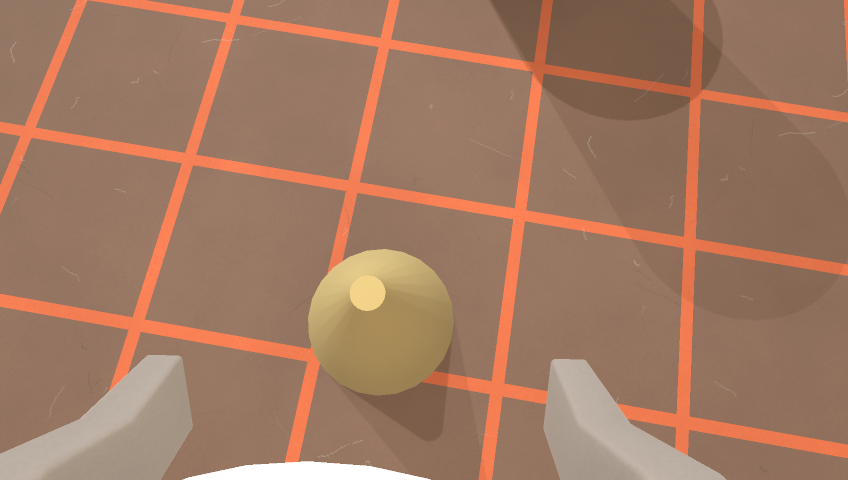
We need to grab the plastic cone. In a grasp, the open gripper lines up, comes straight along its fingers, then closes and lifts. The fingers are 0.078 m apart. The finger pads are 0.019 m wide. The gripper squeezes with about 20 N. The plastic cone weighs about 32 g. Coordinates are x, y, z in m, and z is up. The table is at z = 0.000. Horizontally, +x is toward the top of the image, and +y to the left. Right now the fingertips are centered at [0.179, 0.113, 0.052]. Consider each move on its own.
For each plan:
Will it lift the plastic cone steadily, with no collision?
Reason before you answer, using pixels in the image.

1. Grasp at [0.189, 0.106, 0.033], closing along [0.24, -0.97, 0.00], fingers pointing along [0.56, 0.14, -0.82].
Open fingertips: [254, 391] and [547, 317]
Their height above the table: 0.033 m
Way in: clear.
The fingers overlap it by 0.003 m from their tips.
They meet a corner or a slope.
That's too steep for friction to hold.
Answer: No

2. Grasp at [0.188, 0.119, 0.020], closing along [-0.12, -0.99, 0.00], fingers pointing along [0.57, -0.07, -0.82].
Open fingertips: [222, 342] and [498, 376]
Their height above the table: 0.020 m
Way in: clear.
The fingers overlap it by 0.008 m from their tips.
They meet a corner or a slope.
That's too steep for friction to hold.
Answer: No
